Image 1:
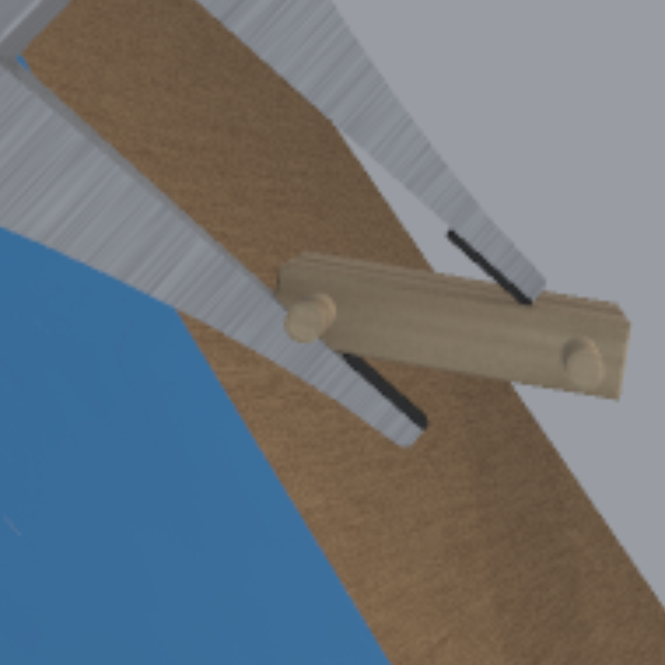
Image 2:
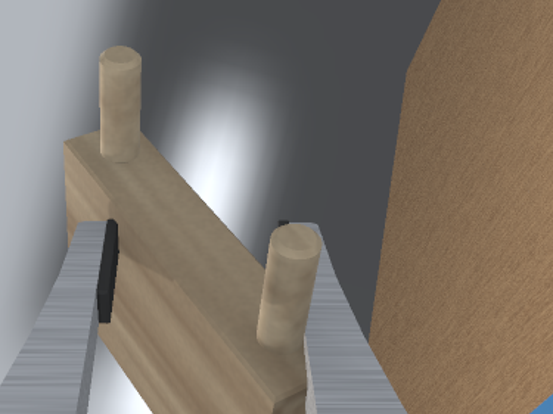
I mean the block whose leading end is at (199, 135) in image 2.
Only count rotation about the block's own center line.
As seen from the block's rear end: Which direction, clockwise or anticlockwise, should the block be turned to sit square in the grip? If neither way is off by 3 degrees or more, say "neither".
Anticlockwise
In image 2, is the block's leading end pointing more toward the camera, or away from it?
Toward
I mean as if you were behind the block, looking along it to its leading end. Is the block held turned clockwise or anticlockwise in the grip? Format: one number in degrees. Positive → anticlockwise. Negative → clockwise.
-32
